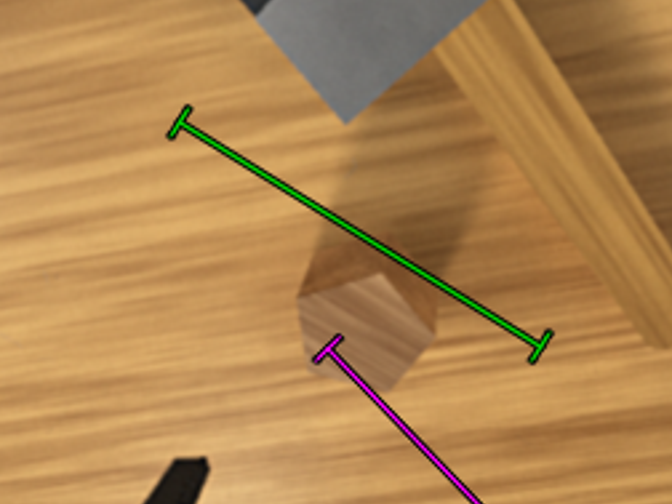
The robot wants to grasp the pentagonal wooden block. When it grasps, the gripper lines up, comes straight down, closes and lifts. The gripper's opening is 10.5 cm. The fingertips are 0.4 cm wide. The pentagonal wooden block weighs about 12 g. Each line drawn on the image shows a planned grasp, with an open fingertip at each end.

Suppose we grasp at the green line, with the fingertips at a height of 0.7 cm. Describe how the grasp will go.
A finger catches its edge, and pushes it aside.
